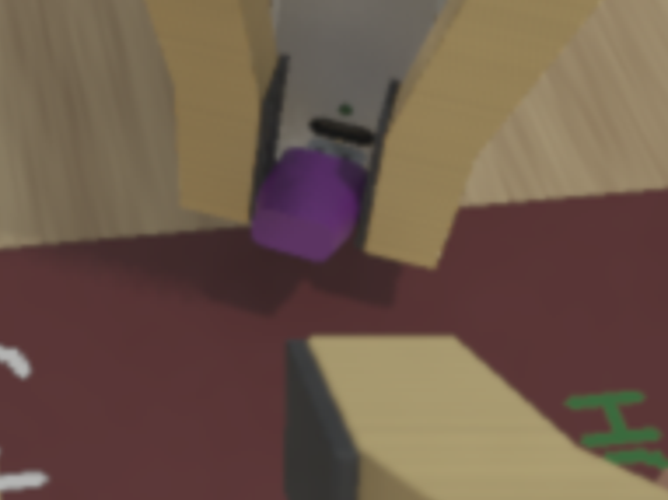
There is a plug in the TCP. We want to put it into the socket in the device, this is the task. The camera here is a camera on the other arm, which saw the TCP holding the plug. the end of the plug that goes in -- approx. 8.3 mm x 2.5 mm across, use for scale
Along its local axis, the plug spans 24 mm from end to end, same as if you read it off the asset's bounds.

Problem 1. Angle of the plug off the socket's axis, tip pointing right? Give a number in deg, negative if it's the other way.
5
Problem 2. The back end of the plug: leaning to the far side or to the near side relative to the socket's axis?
near side
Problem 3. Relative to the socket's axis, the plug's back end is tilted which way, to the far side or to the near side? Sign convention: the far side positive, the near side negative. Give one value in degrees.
-15
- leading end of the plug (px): (337, 150)
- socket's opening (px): (341, 131)
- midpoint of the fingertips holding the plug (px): (313, 211)
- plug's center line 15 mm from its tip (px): (310, 201)
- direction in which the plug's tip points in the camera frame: [0.35, -0.43, 0.83]
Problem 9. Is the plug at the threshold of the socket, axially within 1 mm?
no
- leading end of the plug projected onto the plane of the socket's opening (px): (344, 128)
